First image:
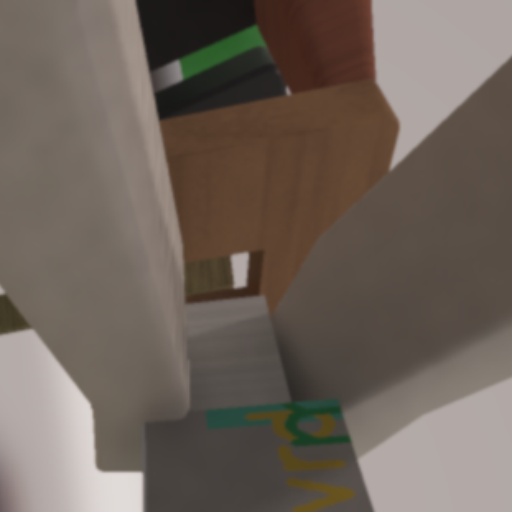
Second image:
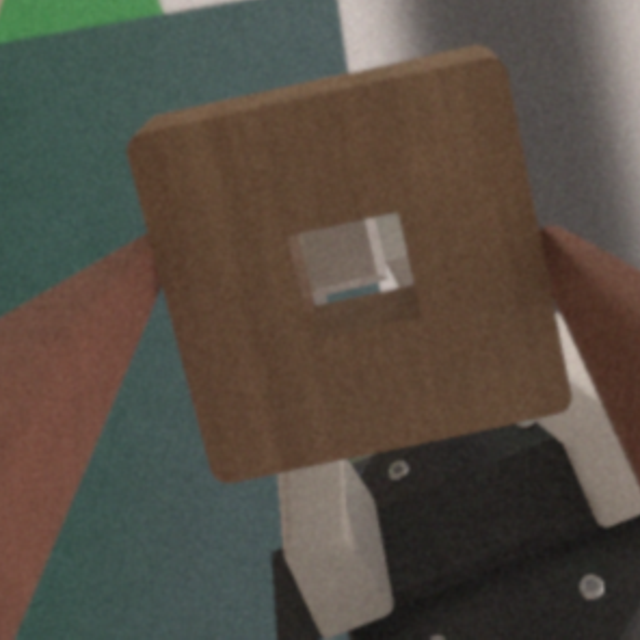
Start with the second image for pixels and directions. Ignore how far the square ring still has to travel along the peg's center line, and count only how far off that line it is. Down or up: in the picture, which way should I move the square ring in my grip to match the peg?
down
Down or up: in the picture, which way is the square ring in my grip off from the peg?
up
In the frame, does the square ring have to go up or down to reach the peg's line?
It has to go down in the frame.
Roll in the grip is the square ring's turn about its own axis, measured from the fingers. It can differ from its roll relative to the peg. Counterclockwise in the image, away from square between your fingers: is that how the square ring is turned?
Yes
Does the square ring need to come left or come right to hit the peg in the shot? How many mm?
Left, 1.5 mm
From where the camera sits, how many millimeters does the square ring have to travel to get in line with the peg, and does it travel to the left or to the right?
1.5 mm, to the left
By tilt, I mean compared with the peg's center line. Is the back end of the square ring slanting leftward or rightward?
It slants leftward.
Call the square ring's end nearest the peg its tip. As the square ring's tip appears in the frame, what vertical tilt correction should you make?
Tip tilted down
